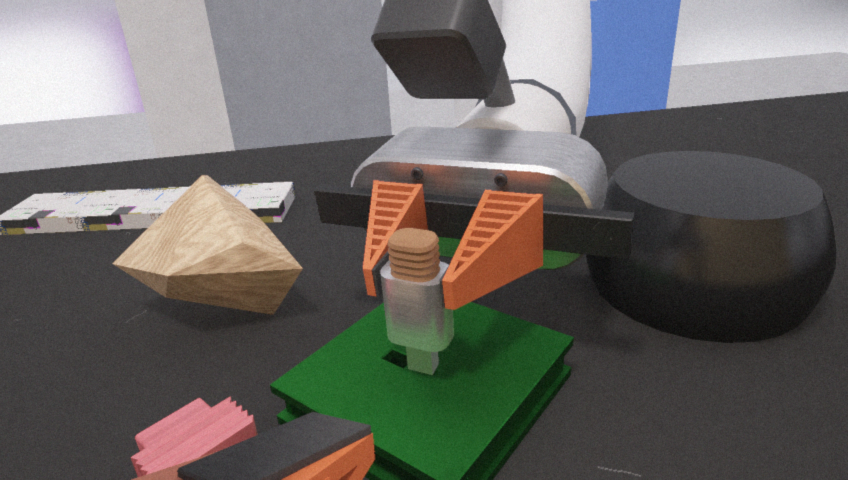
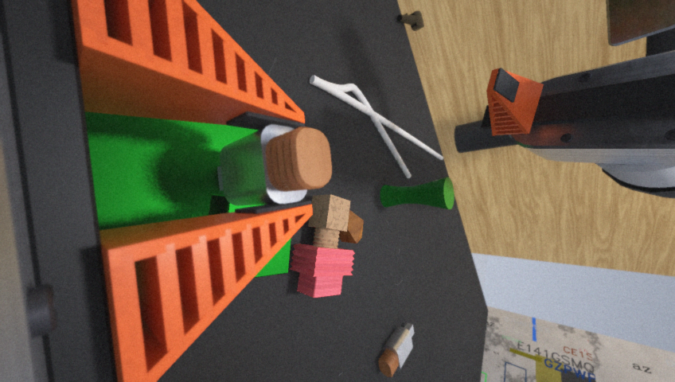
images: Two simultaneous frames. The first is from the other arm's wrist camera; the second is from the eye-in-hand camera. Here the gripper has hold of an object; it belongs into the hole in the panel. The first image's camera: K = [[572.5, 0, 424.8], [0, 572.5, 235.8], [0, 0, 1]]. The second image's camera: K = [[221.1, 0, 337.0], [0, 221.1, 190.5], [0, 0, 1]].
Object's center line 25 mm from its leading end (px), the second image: (256, 171)
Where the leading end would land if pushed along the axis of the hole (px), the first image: (423, 369)
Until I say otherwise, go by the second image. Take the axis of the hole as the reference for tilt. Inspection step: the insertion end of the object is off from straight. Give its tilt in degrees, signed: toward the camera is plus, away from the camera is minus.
2.4°
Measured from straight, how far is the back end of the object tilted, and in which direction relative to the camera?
2.4°, away from the camera
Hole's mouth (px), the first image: (397, 357)
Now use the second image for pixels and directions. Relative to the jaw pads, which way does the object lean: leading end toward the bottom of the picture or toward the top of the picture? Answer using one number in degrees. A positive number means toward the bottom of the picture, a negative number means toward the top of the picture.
1.7
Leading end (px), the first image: (423, 367)
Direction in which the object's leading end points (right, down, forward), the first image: [0.06, 0.87, 0.48]
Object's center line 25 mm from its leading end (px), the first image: (418, 312)
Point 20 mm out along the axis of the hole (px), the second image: (240, 208)
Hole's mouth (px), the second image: (219, 208)
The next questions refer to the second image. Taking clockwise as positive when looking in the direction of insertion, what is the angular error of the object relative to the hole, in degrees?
-13.3°
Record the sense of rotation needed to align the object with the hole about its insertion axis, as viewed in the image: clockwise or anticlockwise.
clockwise
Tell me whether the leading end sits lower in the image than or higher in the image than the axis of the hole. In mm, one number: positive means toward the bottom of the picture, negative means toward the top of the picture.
-12.0
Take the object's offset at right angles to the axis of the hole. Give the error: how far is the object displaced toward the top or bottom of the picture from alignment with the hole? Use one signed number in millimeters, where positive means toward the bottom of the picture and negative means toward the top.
-12.0 mm
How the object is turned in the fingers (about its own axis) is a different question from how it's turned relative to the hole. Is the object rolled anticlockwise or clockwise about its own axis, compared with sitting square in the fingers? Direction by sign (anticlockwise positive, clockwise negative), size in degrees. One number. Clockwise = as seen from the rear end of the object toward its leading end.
0.0
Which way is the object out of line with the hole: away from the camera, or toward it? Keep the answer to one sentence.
It is out of line away from the camera.
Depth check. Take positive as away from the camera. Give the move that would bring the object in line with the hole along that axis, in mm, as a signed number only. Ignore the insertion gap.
-3.7
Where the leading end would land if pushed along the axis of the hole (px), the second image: (224, 179)
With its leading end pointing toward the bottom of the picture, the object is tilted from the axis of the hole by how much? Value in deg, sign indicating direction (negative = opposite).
0.2
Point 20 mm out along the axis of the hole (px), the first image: (393, 314)
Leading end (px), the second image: (225, 178)
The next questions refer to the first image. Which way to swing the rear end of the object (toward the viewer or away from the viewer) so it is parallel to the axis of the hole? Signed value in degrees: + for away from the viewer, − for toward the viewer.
2.3
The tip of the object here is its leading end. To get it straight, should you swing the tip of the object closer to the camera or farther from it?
closer
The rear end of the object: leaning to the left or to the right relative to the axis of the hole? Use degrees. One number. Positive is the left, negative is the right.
0.9
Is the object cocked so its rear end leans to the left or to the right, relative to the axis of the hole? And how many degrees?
0.9° left
